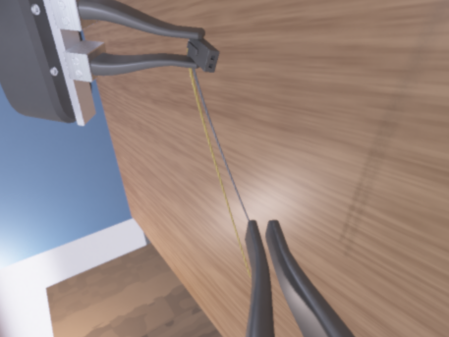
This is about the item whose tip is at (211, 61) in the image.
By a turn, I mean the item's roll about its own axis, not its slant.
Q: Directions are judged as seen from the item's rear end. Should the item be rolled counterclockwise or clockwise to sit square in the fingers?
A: clockwise

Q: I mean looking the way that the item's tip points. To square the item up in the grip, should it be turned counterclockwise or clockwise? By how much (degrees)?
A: 11° clockwise

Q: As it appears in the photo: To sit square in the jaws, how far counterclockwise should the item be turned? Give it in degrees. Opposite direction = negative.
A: 11

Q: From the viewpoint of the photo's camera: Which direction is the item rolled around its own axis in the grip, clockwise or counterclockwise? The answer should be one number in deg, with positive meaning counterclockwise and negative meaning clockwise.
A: -11
